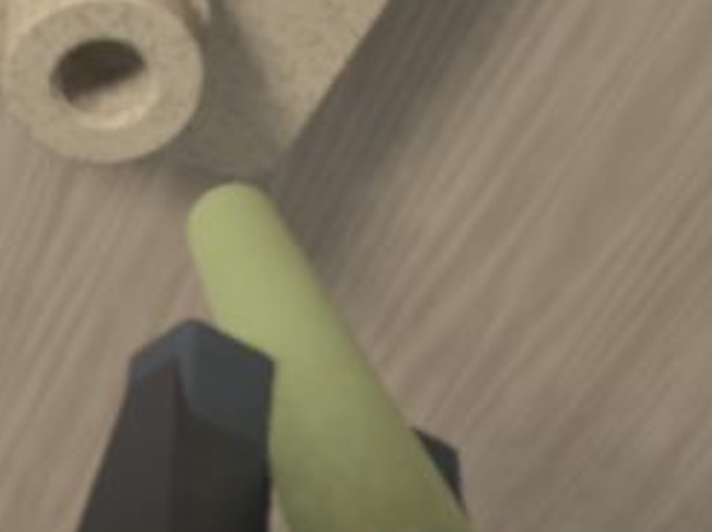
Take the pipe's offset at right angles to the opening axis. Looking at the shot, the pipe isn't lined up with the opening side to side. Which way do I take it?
Left
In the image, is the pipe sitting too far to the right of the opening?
Yes
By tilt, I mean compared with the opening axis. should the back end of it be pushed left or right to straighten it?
left
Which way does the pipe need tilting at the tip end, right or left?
Right
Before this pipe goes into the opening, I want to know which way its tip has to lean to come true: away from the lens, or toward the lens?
Toward the lens
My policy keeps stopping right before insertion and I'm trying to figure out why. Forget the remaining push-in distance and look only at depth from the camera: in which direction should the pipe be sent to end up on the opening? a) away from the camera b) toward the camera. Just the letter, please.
b
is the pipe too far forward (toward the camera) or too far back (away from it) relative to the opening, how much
too far back, 4.2 mm
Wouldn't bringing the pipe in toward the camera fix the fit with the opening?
Yes
